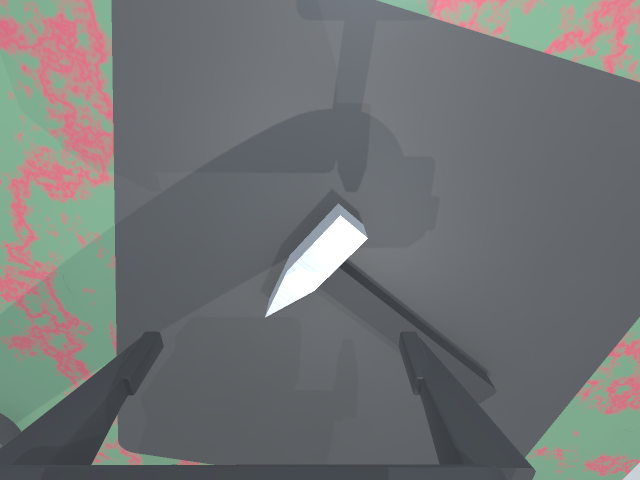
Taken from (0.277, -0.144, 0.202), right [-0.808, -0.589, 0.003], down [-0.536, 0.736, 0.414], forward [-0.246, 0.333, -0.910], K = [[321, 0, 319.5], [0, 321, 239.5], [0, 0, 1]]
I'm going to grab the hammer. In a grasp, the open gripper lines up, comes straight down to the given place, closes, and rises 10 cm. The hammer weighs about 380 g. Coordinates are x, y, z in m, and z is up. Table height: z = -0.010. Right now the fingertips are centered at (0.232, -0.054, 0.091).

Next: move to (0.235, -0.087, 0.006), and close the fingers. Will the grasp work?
No.

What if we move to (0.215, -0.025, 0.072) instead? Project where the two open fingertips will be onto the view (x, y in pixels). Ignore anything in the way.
(184, 363) and (379, 362)

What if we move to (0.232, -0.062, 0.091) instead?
(170, 327) and (411, 327)

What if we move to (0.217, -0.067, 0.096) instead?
(201, 344) and (448, 344)

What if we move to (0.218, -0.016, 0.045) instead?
(189, 338) and (358, 338)
